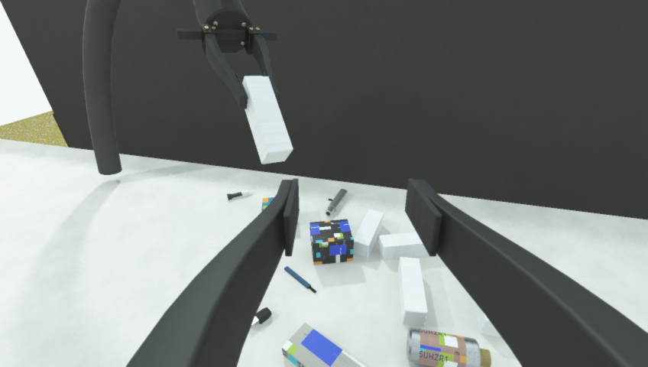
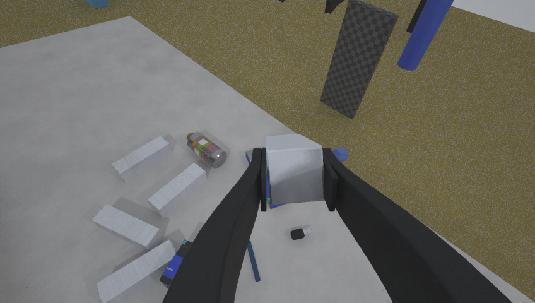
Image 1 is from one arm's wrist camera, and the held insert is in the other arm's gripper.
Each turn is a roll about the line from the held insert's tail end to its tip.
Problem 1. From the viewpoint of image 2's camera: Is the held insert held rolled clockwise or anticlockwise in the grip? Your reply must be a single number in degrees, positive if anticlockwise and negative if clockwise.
5
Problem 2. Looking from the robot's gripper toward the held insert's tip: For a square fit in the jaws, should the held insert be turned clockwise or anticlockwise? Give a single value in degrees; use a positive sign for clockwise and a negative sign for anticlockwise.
5
